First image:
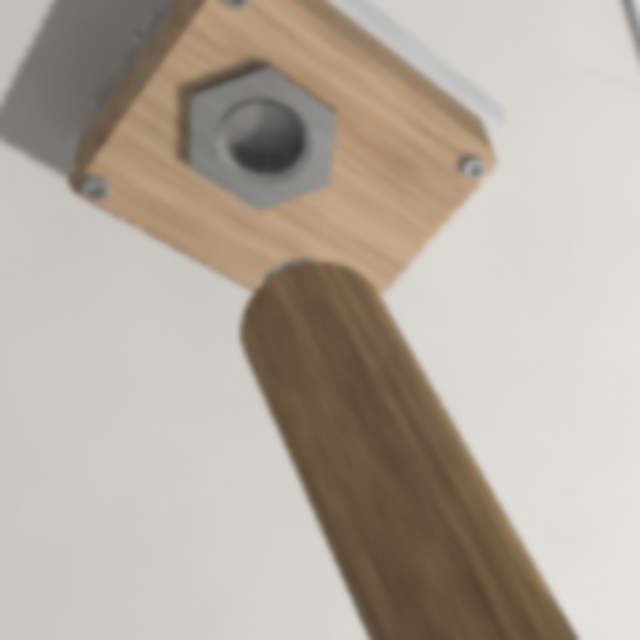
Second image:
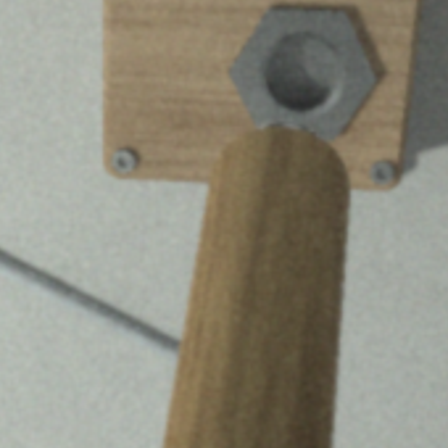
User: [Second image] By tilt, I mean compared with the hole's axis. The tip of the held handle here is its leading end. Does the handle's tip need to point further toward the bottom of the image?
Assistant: Yes
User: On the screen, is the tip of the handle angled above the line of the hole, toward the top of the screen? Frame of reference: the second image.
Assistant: Yes
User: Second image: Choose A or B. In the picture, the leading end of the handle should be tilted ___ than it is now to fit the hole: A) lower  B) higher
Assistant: A
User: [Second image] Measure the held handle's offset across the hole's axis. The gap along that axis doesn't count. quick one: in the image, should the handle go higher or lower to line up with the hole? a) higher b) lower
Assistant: a
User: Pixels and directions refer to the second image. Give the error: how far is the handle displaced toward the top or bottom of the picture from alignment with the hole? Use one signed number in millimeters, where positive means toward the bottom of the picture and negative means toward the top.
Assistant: +2.4 mm
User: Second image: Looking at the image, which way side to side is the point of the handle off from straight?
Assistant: Right
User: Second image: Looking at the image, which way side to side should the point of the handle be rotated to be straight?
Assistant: Left
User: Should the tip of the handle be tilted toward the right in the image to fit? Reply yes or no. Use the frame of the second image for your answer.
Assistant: no
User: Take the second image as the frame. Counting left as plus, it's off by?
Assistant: 6.1 mm
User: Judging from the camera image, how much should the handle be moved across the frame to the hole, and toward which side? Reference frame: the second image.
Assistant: 6.1 mm toward the right
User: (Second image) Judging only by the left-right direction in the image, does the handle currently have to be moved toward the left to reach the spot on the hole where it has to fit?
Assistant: No
